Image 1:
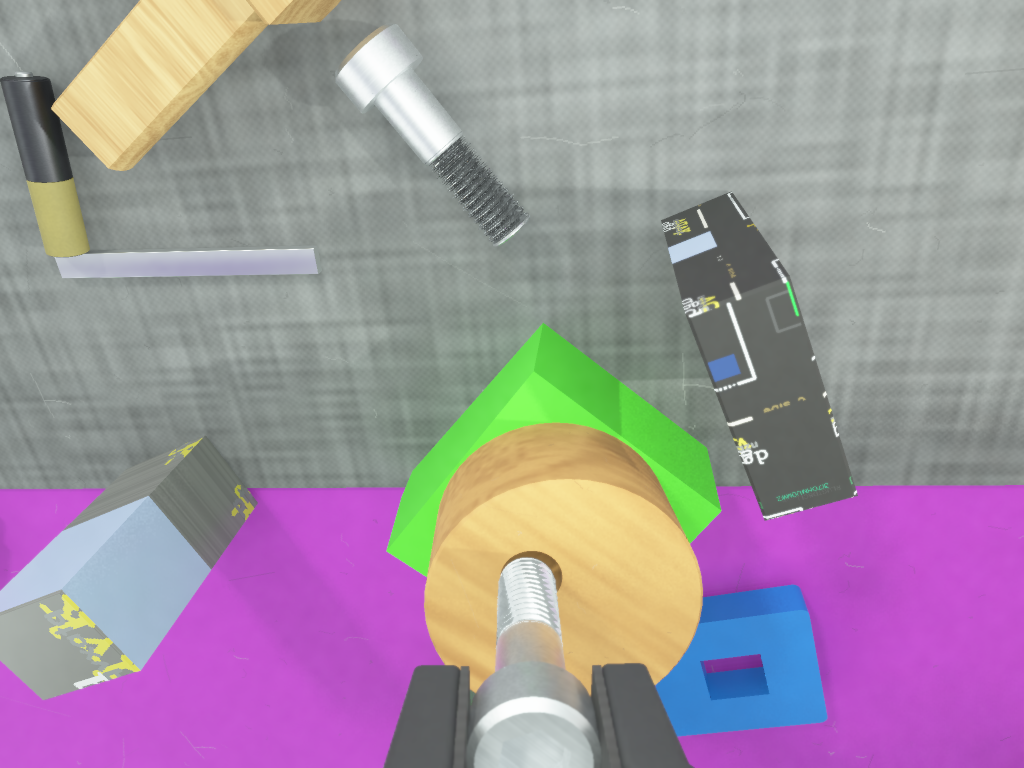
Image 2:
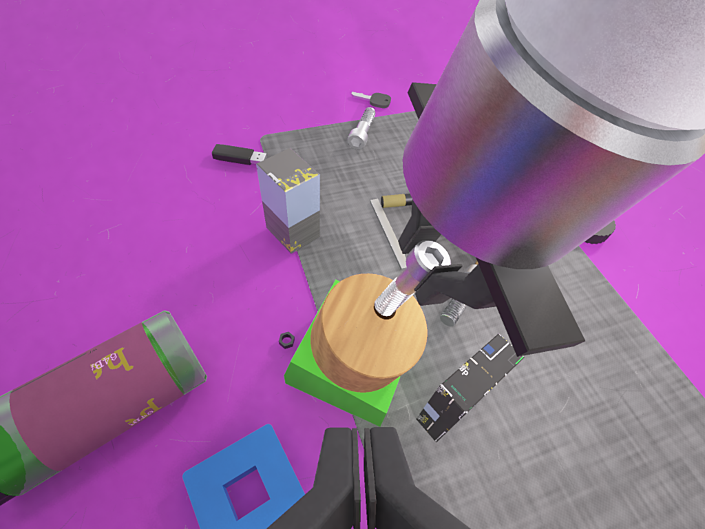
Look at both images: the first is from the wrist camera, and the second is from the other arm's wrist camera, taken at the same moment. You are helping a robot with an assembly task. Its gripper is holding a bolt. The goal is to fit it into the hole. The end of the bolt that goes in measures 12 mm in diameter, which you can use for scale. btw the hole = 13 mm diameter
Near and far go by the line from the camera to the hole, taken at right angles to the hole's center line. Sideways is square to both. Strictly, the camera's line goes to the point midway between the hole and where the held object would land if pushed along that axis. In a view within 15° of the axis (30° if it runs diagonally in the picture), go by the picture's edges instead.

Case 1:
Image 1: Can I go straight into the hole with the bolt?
Not yet. Tilt the bolt's back end 7° away from the viewer, pivoting on its leading end. Move the bolt 1.0 mm to the right. Then push it straight in.
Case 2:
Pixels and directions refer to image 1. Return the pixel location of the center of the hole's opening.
[531, 578]
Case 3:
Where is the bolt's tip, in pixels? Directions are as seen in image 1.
[526, 582]
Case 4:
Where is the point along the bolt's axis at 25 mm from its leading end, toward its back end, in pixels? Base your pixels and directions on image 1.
[529, 650]
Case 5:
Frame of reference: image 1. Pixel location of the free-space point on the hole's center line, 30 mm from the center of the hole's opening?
[539, 680]
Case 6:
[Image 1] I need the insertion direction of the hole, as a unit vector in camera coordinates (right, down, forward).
[-0.02, -0.31, 0.95]
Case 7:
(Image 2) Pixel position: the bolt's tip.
[384, 306]
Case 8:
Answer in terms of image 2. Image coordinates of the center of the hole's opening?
[384, 308]
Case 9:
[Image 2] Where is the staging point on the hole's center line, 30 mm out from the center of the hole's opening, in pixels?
[405, 284]
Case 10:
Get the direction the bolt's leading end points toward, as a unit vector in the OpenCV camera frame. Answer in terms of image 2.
[-0.36, 0.51, 0.78]
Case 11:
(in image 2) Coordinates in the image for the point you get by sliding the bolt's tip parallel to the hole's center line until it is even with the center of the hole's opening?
[383, 307]
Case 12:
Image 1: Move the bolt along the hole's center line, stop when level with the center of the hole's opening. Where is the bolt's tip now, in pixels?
[526, 580]
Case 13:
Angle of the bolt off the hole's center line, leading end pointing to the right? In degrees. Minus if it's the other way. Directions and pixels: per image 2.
-3
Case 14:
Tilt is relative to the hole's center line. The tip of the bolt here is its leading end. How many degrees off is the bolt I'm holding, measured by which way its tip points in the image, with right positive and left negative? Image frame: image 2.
-3°
